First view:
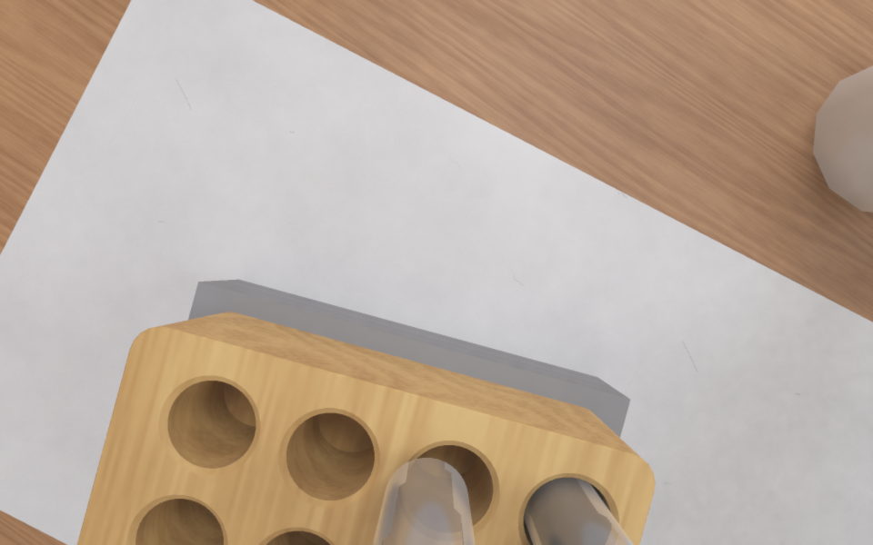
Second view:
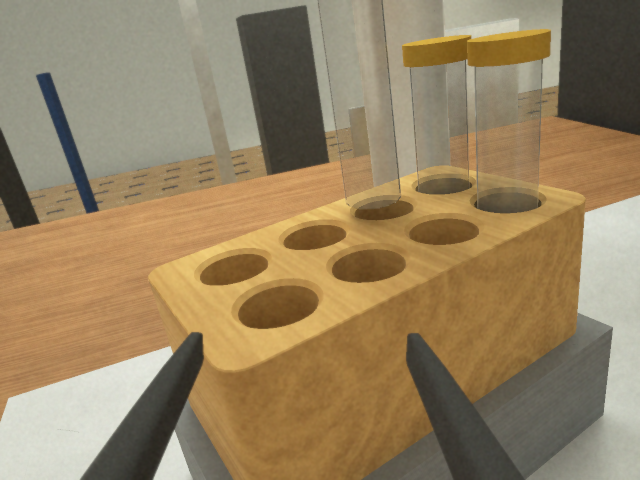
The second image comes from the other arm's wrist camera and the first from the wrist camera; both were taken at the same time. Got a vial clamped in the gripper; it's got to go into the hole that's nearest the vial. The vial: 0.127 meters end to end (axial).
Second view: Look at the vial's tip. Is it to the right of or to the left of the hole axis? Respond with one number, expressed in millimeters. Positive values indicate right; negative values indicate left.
-4.4
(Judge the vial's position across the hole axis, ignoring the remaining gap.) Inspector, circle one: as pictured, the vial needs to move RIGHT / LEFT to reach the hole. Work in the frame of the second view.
Right
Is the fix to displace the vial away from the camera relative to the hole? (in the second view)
Yes
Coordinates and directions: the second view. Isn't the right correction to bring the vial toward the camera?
No
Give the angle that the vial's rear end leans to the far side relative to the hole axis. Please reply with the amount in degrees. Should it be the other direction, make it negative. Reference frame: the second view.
0
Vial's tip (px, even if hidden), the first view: (426, 498)
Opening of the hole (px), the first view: (449, 491)
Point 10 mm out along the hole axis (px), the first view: (449, 502)
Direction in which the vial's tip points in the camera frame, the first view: [0.00, 0.00, 1.00]
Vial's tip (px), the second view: (373, 200)
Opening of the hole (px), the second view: (383, 206)
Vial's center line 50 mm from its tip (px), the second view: (360, 92)
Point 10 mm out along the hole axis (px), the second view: (381, 187)
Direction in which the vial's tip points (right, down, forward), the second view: [0.15, 0.90, 0.40]
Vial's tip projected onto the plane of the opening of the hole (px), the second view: (374, 212)
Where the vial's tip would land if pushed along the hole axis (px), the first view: (426, 491)
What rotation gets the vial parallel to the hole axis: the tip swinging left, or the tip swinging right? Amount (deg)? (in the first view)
0°
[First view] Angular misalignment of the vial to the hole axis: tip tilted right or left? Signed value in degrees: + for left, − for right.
0
